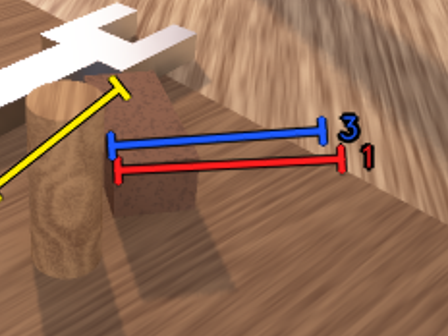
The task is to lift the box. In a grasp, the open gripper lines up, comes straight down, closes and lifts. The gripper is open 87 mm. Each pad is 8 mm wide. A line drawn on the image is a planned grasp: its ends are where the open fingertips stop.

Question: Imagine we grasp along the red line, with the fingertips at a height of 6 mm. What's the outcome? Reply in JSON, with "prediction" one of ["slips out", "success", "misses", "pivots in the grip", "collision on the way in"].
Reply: {"prediction": "collision on the way in"}
